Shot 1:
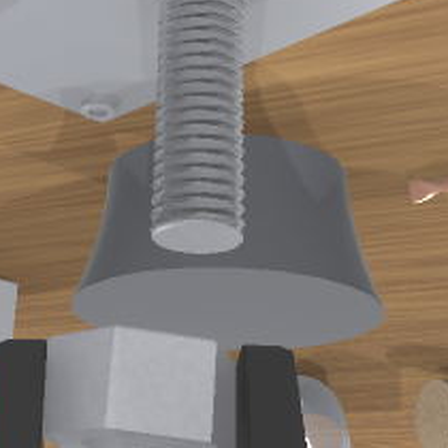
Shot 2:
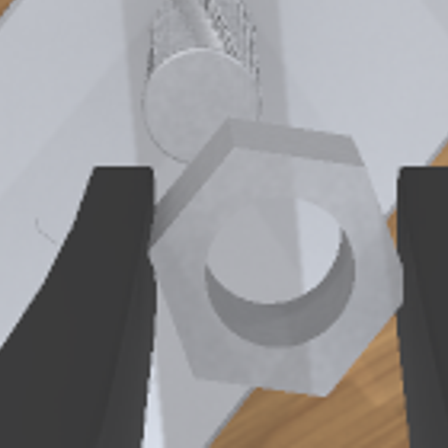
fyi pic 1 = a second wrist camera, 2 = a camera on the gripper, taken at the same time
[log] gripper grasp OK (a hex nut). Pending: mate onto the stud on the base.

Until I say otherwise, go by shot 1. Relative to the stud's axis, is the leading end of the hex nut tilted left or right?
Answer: Right

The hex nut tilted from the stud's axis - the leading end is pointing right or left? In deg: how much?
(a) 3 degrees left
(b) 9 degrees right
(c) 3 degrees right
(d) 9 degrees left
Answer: c

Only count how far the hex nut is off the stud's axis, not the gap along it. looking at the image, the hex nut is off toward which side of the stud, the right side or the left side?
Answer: the left side

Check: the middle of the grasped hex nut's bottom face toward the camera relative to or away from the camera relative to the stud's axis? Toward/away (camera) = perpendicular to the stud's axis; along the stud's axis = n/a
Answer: Toward

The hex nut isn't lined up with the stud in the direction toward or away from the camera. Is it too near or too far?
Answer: Too near

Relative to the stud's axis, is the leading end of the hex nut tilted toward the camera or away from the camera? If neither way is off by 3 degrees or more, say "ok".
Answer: ok
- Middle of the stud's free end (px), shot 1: (197, 240)
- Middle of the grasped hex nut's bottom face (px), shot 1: (145, 350)
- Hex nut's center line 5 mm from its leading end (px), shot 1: (140, 406)
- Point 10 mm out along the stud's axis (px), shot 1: (195, 339)
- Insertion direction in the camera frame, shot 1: [0.04, -0.84, 0.53]
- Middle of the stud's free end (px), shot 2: (201, 107)
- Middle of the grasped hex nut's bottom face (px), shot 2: (270, 233)
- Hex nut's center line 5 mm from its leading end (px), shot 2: (276, 255)
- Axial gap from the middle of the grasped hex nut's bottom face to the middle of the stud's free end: 13 mm
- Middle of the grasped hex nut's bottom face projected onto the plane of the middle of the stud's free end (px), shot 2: (266, 182)
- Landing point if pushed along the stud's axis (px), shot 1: (150, 217)
